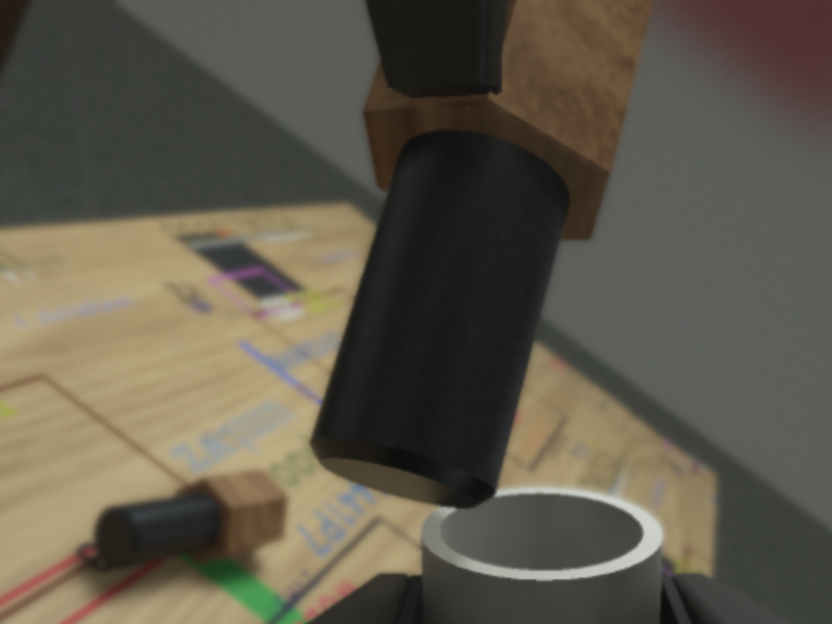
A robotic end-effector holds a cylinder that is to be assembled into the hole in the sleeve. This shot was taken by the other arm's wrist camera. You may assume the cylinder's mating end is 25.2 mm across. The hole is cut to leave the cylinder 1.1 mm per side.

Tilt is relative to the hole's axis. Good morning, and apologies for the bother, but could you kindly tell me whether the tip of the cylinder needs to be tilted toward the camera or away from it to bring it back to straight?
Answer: Away
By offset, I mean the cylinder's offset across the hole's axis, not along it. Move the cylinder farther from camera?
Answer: Yes
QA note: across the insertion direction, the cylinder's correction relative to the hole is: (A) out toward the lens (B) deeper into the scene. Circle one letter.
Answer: B
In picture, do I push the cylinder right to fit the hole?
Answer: Yes
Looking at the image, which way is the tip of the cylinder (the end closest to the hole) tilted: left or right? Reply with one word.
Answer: left
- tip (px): (398, 484)
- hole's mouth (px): (541, 527)
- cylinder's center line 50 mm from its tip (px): (492, 153)
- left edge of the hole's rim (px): (439, 529)
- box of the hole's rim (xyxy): [439, 493, 643, 570]
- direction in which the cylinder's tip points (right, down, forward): [-0.24, 0.94, -0.26]
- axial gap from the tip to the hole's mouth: 7 mm
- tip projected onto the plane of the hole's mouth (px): (400, 536)
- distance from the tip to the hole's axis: 19 mm
